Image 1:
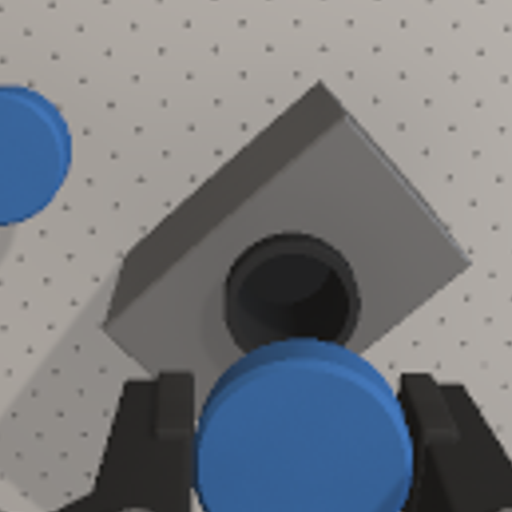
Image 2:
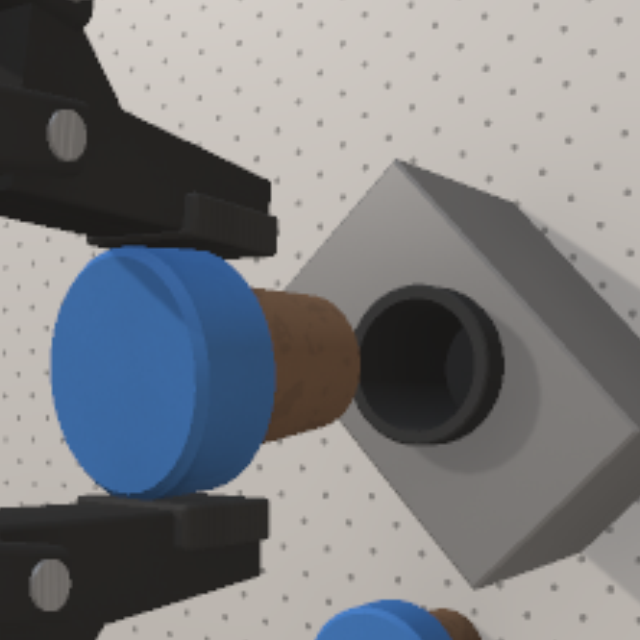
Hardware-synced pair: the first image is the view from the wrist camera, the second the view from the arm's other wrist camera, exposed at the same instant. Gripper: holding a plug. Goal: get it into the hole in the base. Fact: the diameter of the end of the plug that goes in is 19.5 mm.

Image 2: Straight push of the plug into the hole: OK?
Not yet. Swing the plug's back end 5° toward the top of the picture and 8° toward the viewer, pivoting on its tip. Shift the plug 2.2 mm away from the viewer. Then guide it straight in.
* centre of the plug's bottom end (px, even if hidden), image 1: [301, 394]
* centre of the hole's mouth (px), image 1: [292, 307]
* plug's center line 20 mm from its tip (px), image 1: [301, 440]
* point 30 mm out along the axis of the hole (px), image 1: [304, 377]
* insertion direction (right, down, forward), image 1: [0.02, -0.47, 0.88]
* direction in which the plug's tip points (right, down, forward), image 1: [0.09, -0.34, 0.93]
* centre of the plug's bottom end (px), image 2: [308, 362]
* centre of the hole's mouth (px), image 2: [414, 364]
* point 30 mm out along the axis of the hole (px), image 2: [301, 358]
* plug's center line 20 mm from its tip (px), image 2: [190, 370]
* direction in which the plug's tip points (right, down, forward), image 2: [0.55, -0.02, 0.84]
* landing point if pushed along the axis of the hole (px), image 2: [427, 367]
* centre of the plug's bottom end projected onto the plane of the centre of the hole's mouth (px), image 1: [289, 319]
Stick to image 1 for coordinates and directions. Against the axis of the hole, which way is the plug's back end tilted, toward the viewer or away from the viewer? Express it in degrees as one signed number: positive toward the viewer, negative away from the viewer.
9
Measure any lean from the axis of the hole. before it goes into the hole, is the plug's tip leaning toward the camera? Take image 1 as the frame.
no
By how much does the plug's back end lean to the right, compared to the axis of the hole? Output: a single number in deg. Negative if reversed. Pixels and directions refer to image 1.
-3
